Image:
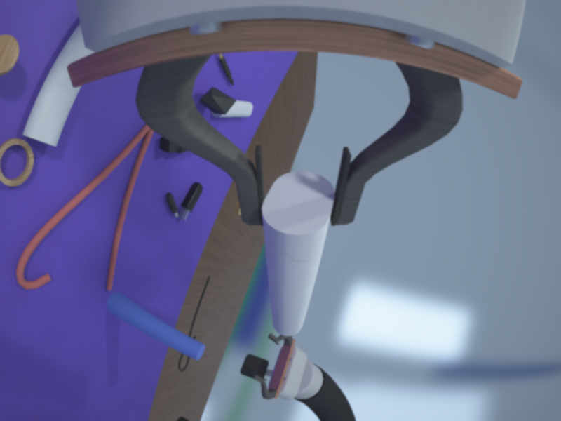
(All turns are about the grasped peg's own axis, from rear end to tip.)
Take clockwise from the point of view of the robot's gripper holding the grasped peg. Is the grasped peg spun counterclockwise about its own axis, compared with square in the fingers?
No

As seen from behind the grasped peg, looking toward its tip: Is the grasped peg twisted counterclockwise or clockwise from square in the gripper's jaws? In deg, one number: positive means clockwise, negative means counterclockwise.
18.4

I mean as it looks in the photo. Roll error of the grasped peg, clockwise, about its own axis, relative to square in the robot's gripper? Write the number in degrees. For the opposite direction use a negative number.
18.4

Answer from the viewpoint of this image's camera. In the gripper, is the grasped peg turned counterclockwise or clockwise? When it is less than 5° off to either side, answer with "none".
Clockwise
